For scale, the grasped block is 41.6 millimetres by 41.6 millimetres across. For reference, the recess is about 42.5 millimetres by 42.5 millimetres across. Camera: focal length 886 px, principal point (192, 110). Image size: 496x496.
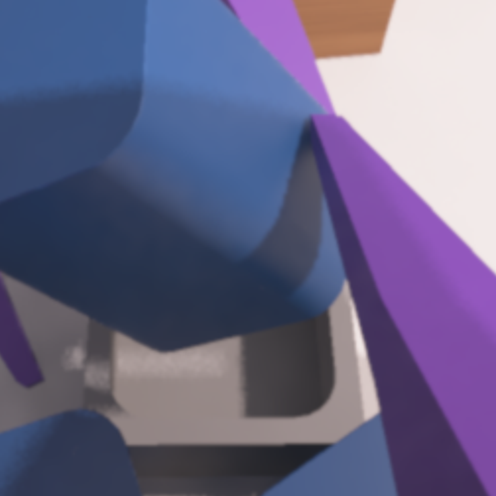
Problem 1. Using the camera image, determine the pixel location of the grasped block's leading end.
(235, 224)

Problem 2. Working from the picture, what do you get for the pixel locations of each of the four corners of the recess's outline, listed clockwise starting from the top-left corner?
(116, 211), (319, 209), (340, 417), (106, 419)

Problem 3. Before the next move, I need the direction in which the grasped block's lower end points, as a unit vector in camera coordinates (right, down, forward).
[0.56, 0.49, 0.67]

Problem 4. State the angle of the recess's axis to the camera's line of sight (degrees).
22°

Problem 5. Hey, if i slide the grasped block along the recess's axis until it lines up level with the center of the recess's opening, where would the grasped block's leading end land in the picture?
(230, 277)

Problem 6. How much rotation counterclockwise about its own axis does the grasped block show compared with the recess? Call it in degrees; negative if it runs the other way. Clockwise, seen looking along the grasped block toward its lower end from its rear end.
0

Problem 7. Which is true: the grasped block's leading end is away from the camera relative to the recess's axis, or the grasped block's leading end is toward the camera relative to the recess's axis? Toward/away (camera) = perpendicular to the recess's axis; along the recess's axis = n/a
Away

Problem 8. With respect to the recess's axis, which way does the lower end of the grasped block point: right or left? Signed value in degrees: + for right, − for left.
34

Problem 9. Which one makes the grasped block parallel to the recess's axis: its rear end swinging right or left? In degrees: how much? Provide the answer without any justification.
Right, 34°
